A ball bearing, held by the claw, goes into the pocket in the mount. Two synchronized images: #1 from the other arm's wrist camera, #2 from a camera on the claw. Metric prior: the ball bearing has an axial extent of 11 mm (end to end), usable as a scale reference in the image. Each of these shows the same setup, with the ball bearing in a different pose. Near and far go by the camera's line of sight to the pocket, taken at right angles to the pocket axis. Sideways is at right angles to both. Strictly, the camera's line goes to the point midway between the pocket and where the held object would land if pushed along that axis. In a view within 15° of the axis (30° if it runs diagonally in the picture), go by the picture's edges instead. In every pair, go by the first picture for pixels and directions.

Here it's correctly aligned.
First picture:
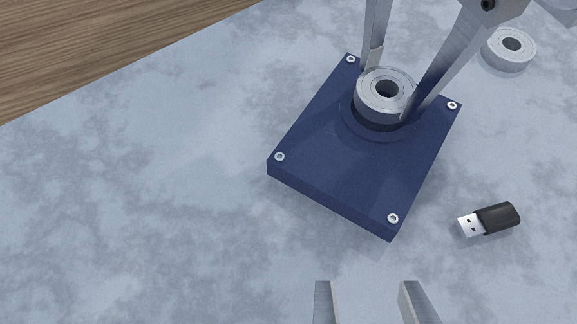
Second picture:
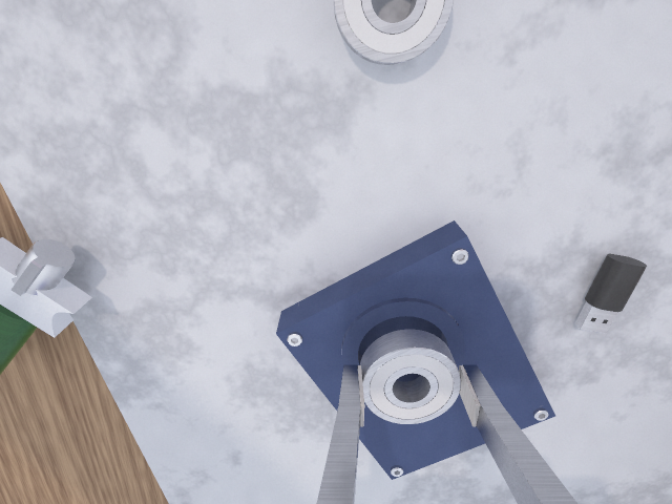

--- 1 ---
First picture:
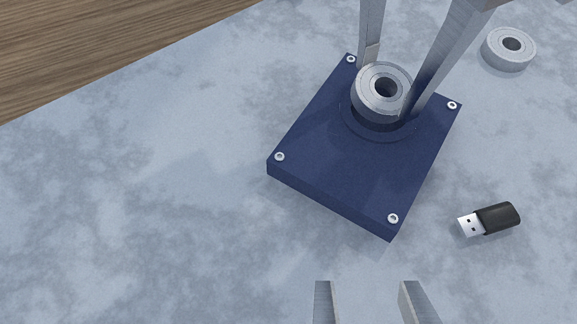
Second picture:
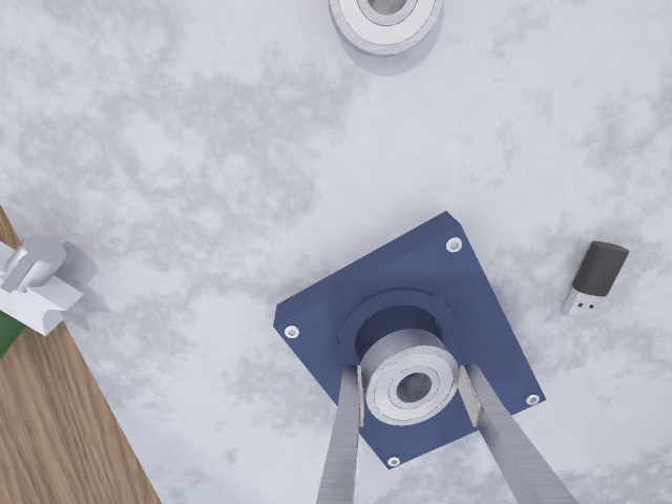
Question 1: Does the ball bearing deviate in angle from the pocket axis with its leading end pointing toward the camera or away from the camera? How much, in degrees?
5 degrees away
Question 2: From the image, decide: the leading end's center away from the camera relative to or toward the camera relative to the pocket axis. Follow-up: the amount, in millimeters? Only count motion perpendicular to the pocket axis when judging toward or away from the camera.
1.7 mm toward
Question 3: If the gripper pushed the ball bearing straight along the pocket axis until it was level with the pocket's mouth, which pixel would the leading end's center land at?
[375, 108]

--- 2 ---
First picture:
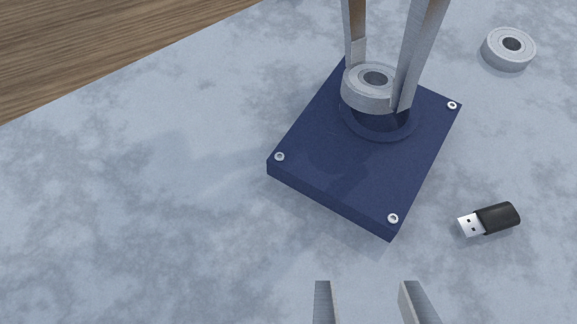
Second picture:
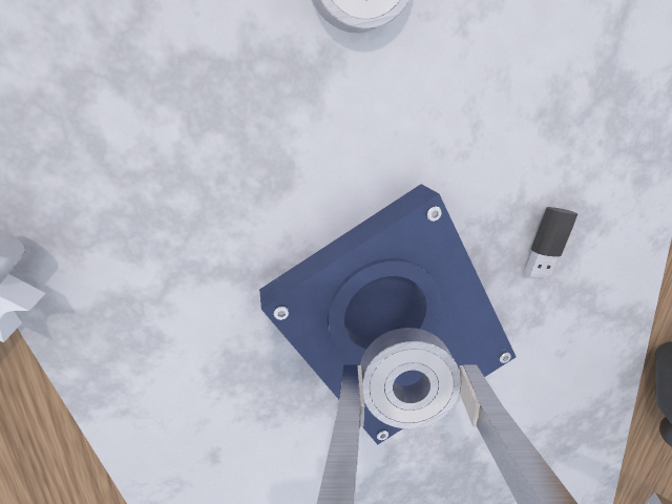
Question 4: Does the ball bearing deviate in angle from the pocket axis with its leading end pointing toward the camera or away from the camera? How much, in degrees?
14 degrees toward
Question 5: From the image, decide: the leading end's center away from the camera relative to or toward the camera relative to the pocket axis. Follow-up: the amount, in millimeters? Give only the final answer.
9.6 mm toward
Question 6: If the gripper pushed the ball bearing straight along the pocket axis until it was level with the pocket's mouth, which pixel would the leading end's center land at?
[364, 116]

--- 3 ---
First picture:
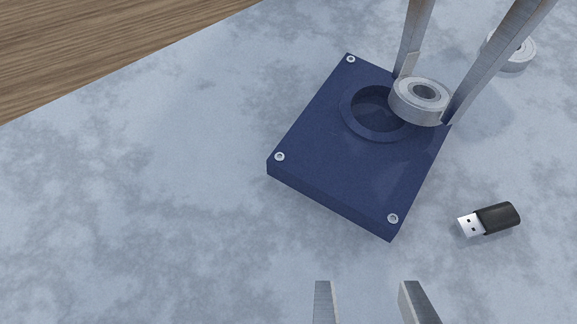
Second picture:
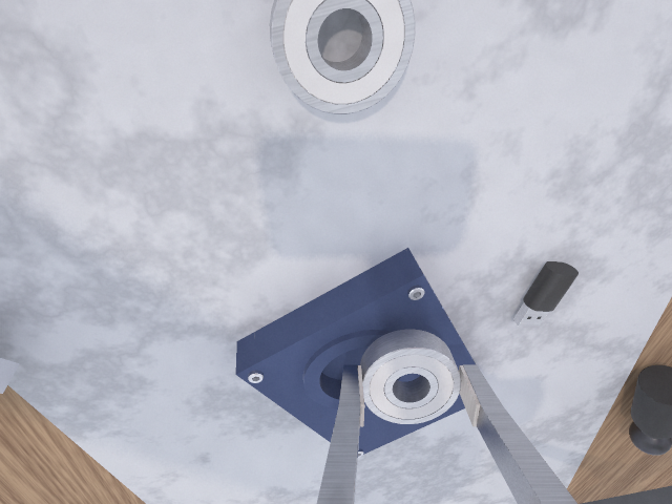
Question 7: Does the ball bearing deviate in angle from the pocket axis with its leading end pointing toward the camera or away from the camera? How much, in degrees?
16 degrees toward
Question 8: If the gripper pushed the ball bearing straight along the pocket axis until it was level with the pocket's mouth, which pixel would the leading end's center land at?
[412, 116]
